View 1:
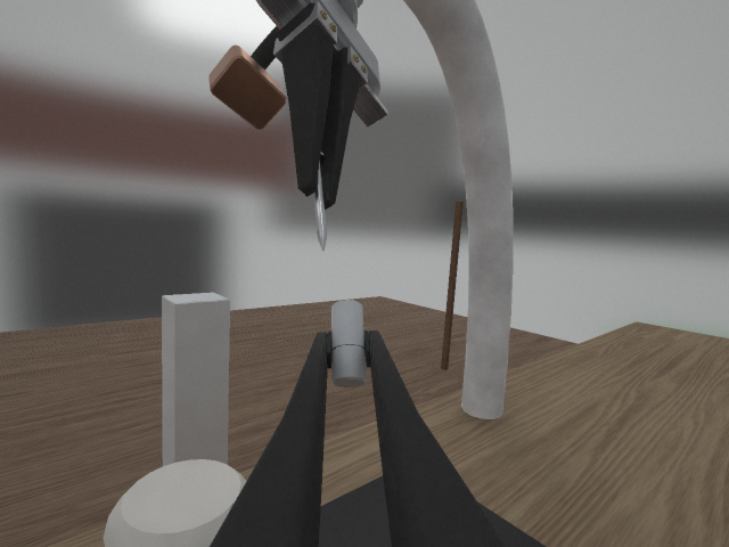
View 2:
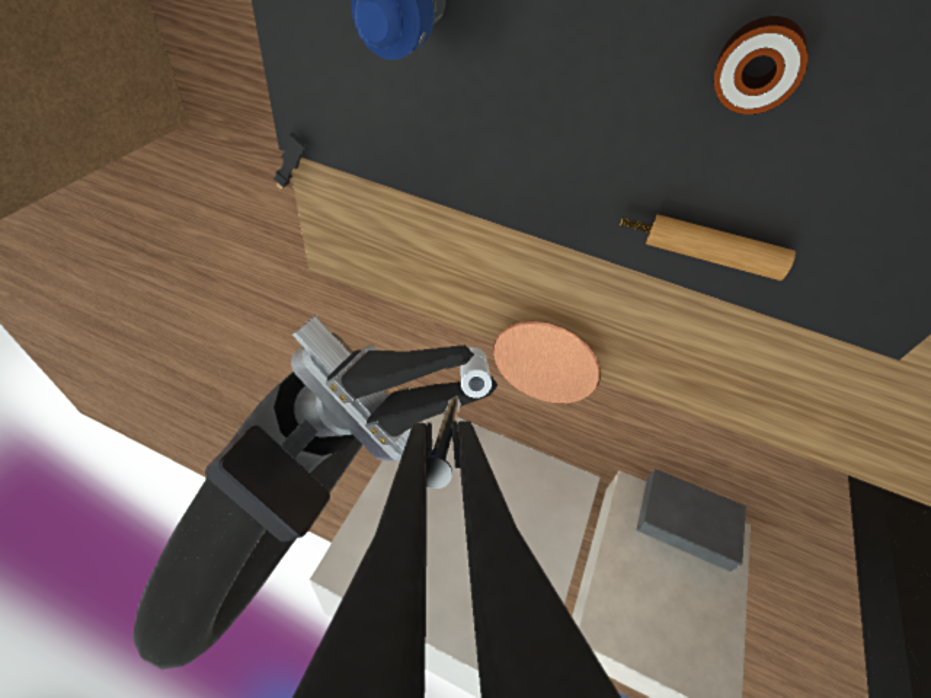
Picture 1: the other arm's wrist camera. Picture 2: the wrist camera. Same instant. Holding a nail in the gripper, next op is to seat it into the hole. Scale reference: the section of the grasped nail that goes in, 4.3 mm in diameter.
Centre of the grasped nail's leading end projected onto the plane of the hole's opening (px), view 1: (323,303)
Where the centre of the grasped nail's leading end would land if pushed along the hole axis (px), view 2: (455,372)
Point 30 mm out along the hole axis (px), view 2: (480,415)

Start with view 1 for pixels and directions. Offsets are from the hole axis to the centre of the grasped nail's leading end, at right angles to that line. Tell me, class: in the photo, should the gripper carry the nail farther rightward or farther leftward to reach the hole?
It should carry it farther rightward.

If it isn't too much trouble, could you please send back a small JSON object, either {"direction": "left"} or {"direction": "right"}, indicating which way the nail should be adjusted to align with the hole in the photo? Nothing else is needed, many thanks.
{"direction": "right"}

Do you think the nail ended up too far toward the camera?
Yes

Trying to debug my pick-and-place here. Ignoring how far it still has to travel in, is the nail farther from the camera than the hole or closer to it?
Closer
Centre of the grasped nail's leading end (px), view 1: (323,250)
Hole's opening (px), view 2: (476,384)

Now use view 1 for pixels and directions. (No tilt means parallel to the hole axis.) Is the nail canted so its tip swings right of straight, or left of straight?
Right

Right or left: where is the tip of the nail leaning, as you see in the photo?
right

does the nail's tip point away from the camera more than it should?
yes
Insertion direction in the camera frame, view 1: [0.04, 0.87, -0.50]
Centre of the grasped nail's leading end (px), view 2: (456,396)
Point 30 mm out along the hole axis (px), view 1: (344,245)
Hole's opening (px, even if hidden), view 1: (346,306)
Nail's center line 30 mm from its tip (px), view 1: (318,193)
